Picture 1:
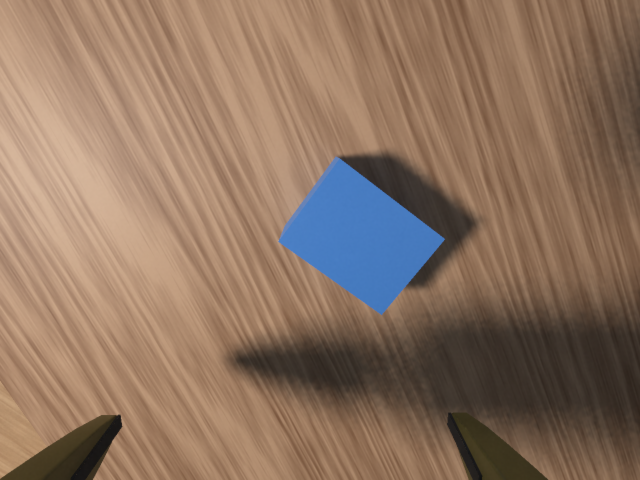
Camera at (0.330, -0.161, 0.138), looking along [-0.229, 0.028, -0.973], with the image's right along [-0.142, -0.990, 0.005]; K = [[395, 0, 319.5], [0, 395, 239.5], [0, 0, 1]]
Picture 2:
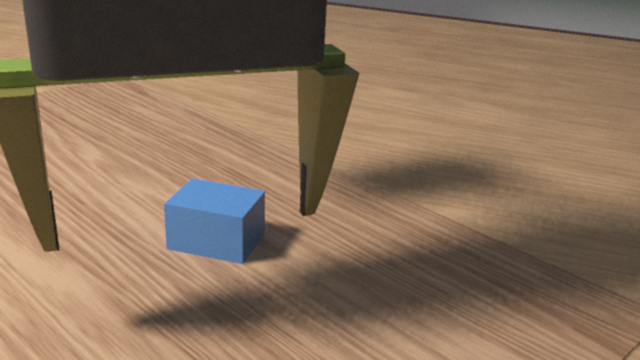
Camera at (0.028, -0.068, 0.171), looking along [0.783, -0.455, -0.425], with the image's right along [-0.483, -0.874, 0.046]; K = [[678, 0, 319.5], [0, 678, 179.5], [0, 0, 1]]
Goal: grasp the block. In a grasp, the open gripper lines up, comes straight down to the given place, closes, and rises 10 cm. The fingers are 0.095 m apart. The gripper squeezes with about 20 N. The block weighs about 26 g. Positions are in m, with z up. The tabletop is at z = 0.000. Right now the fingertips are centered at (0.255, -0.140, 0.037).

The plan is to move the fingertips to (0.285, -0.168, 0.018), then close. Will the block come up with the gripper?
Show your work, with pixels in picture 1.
Open fingertips: (212, 287) and (509, 286)
Their height above the table: 0.018 m
Way in: clear.
The fingers overlap it by 0.007 m from their tips.
They meet a corner or a slope.
That's too steep for friction to hold.
Answer: No
